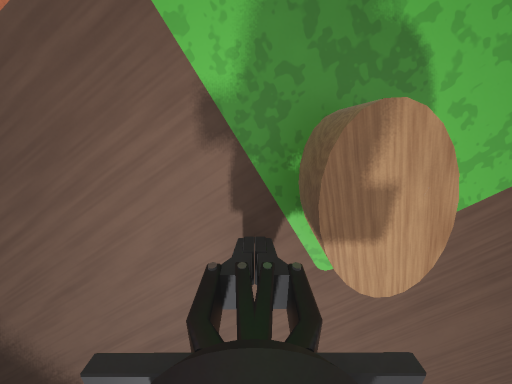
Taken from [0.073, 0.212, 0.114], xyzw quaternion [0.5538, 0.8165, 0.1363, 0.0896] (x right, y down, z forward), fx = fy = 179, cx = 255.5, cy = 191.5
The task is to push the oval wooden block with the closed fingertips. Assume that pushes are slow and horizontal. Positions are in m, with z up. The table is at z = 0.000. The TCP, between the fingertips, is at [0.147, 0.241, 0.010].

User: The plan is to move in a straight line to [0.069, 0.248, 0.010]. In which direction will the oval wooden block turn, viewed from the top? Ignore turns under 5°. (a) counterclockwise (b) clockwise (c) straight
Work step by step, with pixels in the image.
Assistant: The push goes from [254, 252] to [315, 149].
In the image, it goes mostly up.
The center of mass is at [363, 200]. Projected to the push's height, it's at [354, 195].
The push's line passes left of the center of mass.
Pushing up, left of the center of mass, turns it clockwise.
Answer: b
